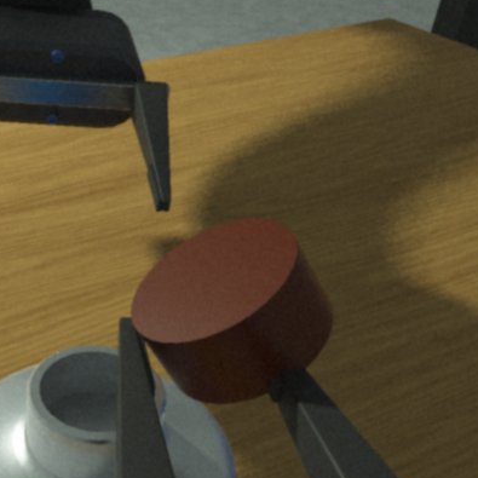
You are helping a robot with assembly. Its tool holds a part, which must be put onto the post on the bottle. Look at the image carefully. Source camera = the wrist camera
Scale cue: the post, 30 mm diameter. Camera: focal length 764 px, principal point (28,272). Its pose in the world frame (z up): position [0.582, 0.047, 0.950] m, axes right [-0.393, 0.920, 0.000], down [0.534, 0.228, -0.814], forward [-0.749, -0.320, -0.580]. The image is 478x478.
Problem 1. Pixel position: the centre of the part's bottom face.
(248,338)
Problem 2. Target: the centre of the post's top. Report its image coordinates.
(96,389)
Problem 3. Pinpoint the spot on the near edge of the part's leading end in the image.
(248,401)
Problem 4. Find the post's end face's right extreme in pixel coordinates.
(163,401)
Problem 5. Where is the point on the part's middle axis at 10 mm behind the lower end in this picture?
(226,304)
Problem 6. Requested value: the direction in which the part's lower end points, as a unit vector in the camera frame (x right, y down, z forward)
[0.55, 0.73, 0.41]
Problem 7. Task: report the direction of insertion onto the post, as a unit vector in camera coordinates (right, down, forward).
[0.00, 0.81, 0.58]
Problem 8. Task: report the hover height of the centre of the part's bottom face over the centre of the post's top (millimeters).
12
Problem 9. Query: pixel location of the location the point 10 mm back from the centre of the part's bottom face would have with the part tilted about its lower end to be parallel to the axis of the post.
(256,300)
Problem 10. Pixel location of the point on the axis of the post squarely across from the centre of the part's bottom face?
(99,347)
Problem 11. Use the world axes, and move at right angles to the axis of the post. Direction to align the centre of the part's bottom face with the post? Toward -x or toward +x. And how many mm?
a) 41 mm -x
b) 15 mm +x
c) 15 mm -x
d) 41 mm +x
b
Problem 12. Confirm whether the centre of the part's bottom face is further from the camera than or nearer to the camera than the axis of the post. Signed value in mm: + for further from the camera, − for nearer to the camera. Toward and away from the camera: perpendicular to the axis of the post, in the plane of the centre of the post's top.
+10
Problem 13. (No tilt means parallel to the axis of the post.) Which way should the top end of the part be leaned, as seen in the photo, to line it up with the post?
Right
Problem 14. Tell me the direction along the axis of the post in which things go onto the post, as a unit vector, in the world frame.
[0.00, 0.00, -1.00]
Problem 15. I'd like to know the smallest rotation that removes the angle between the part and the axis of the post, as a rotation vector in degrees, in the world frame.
[-33, -8, 0]
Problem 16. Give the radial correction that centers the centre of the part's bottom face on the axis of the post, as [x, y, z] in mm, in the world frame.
[14.6, -27.7, 0.0]
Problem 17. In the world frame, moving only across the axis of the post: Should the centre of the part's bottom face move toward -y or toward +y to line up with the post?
-y
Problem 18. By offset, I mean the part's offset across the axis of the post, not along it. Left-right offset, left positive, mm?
-30 mm
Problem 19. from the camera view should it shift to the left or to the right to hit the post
to the left
